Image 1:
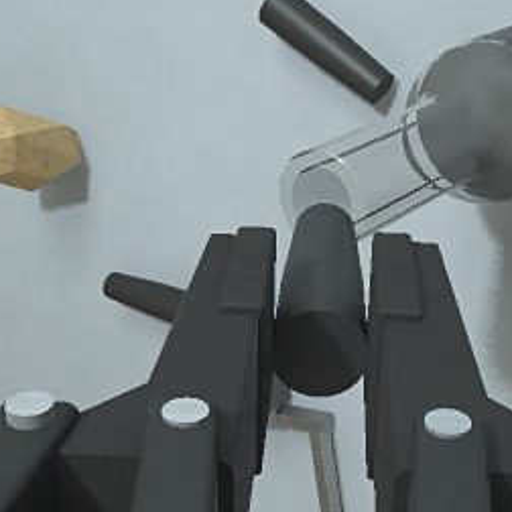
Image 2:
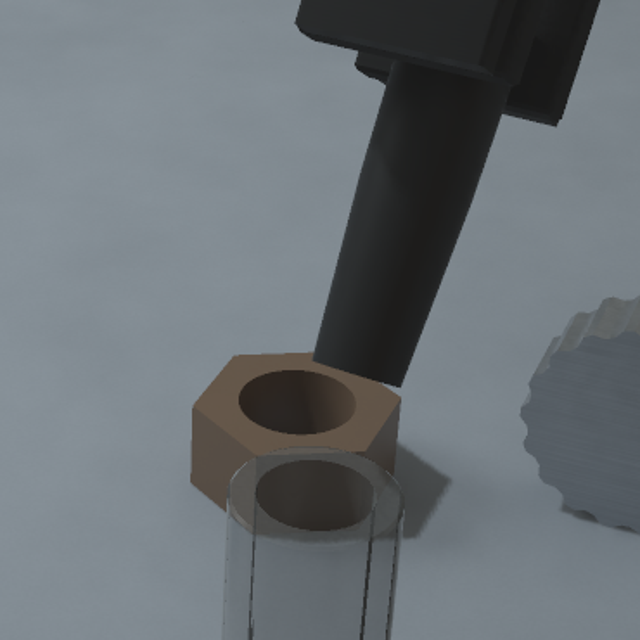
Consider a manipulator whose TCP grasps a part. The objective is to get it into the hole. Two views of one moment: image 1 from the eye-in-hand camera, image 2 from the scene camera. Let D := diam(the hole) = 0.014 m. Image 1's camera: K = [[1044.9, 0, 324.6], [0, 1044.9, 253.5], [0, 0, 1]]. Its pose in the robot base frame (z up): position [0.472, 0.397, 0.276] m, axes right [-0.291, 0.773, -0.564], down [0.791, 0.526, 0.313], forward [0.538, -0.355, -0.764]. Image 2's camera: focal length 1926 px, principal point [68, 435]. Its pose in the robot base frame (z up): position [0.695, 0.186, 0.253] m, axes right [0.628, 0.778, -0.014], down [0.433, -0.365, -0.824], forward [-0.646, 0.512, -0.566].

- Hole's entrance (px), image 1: [320, 202]
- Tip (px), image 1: [324, 231]
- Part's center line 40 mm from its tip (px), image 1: [320, 338]
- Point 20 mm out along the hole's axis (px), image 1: [256, 233]
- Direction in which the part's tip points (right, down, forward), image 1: [0.02, -0.40, 0.91]
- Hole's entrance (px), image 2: [315, 494]
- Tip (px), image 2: [356, 374]
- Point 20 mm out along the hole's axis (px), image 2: [326, 348]
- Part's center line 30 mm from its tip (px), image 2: [436, 123]
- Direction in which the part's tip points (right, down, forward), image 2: [-0.29, 0.95, 0.10]
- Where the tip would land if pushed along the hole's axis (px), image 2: [349, 456]
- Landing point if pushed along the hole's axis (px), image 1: [359, 212]
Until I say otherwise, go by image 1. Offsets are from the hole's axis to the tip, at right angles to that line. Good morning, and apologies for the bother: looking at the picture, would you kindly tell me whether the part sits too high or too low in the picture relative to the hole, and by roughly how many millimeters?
Too low, by 5.1 mm
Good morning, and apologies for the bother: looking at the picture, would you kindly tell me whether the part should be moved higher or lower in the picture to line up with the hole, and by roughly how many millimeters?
Higher, by 5.1 mm
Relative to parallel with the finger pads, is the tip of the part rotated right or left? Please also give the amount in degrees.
0.0°
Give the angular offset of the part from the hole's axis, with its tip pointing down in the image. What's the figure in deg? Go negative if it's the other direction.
-18.9
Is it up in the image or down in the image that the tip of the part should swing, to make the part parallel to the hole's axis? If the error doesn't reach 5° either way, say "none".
Down
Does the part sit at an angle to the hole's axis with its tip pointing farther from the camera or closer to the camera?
Farther
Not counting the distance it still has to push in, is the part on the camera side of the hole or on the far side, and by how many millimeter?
On the camera side, 7.3 mm.
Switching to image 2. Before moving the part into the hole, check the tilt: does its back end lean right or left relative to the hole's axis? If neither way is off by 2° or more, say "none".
Right
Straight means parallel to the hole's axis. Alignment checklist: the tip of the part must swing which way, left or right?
right
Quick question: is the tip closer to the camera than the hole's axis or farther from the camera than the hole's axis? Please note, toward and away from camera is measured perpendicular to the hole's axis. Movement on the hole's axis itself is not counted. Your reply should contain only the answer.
Farther
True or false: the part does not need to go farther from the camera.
True
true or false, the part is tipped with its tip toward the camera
true
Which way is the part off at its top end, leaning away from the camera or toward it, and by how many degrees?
Away from the camera, 31.1°
